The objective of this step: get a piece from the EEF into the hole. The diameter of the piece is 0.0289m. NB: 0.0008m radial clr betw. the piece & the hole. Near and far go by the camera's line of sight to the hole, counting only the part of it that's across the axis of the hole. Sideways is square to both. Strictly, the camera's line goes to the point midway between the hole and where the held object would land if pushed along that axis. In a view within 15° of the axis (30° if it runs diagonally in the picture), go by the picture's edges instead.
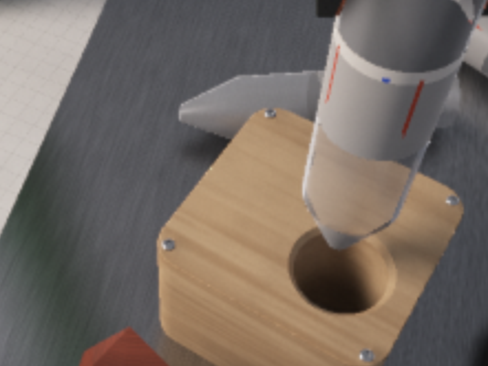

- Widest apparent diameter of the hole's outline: 97 px
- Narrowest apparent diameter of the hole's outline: 81 px
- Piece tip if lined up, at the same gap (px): [346, 256]

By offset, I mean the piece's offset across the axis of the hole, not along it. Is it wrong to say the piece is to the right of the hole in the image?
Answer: Yes

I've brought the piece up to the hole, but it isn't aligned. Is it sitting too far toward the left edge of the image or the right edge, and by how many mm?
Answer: The left edge, 4.0 mm

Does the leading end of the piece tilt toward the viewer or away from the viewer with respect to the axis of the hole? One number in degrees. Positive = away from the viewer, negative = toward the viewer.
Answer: 1

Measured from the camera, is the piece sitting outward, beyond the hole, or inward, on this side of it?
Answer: Outward
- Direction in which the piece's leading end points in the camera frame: [0.01, 0.54, 0.84]
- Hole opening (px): [341, 268]
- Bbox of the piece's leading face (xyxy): [327, 230, 349, 249]
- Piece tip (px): [338, 240]
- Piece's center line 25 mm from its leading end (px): [352, 194]
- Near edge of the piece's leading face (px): [335, 249]
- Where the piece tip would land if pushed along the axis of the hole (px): [334, 252]
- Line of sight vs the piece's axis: 33°
